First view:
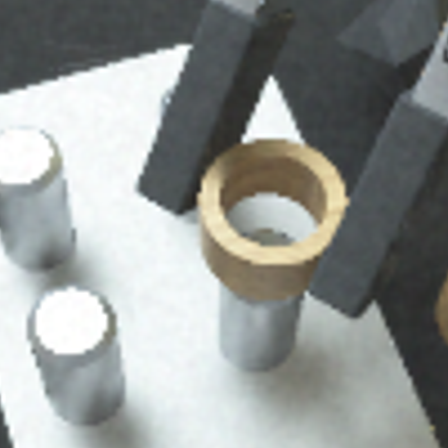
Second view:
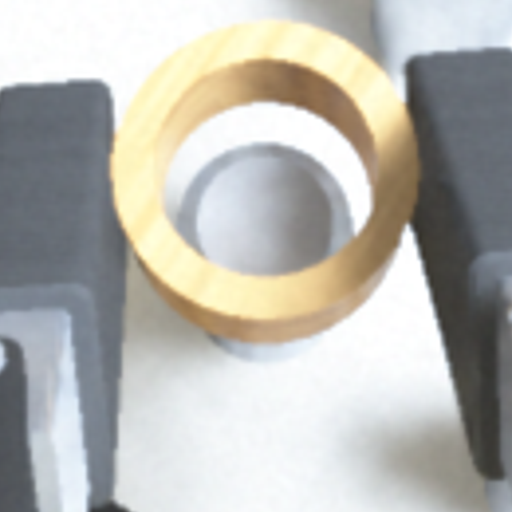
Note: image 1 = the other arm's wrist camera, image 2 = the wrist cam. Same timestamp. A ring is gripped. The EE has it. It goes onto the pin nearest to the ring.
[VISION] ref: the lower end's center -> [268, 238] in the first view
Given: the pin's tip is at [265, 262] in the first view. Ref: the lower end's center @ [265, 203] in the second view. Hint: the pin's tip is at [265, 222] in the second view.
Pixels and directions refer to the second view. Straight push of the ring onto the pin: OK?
Yes. It's lined up and straight, so push it straight on.
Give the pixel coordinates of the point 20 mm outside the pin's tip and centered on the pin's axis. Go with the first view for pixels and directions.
[272, 208]
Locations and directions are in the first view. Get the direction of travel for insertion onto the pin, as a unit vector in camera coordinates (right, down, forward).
[0.01, 0.49, 0.87]
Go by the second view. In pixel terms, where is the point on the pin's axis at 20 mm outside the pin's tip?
[264, 170]
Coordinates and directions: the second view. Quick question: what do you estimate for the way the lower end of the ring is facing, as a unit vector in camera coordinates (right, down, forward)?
[0.05, 0.32, 0.95]
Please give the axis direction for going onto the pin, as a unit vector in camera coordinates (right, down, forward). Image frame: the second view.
[0.05, 0.32, 0.95]
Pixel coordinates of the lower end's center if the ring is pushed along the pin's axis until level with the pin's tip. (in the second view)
[266, 225]
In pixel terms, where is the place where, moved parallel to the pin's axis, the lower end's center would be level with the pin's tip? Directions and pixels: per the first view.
[265, 261]
